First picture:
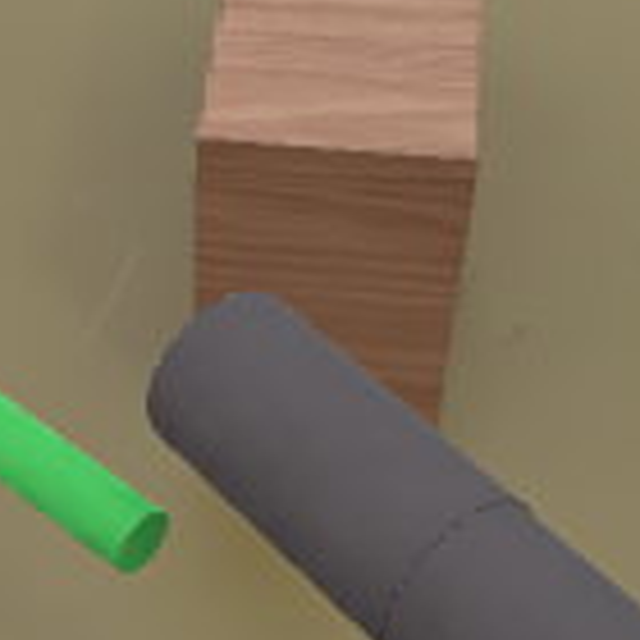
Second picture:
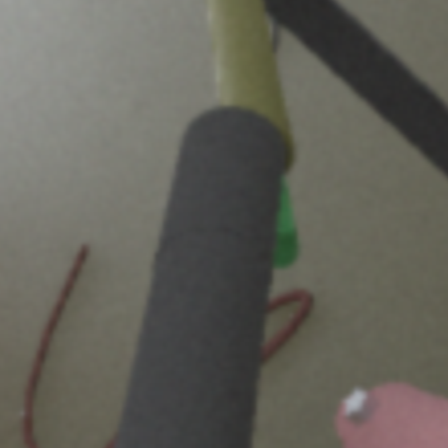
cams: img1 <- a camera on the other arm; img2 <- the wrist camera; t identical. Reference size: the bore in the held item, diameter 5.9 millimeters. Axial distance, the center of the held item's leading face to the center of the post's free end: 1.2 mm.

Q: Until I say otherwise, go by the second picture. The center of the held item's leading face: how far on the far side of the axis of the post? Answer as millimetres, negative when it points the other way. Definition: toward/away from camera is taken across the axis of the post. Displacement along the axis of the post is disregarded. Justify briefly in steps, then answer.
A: The second picture: leading end at [233, 149], post at [278, 250]
The first picture: leading end at [217, 366], post at [143, 542]
Let g be the gap along the axis, d the offset away from the second picture's camera, and s the offset to the right in the second picture
s ≈ -3.4 mm
In the second picture it looks -12.6 mm out along the axis: 0.53 g + 0.85 d + 0.02 s = -12.6
In the first picture it looks -3.0 mm out along the axis: 0.9 g + 0.18 d + 0.41 s = -3.0
Solving: g = 1.3 mm, d = -15.6 mm
=> -15.6
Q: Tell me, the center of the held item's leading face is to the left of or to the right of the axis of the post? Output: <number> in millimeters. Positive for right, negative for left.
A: -3.4
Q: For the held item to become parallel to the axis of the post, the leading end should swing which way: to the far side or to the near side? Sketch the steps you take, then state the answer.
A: Leading end at [233, 149]
30 mm back along its center line: [206, 310]
If it were straight, that would be at [252, 287]
The difference has a component of 19.2 px to the far side
At about 8.42 px/mm, that's 19.2 / 8.42 = 2.3 mm
Its rear end leans asin(2.3 / 30) = 4° that way, so its leading end points to the near side
=> far side
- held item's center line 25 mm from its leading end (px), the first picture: [466, 589]
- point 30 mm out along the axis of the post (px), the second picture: [304, 399]
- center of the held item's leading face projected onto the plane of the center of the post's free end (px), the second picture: [232, 144]
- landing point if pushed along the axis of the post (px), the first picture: [204, 357]
